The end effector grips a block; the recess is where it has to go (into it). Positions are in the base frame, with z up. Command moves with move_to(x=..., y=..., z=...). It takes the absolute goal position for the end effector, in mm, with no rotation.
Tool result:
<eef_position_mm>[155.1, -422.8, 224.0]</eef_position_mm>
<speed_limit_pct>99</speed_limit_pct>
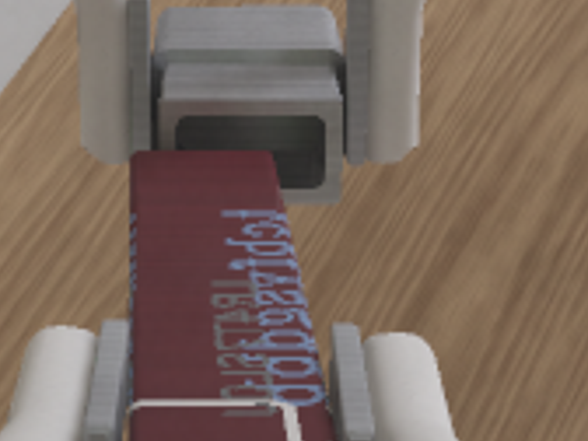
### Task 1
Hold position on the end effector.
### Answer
move_to(x=155.1, y=-422.8, z=224.0)
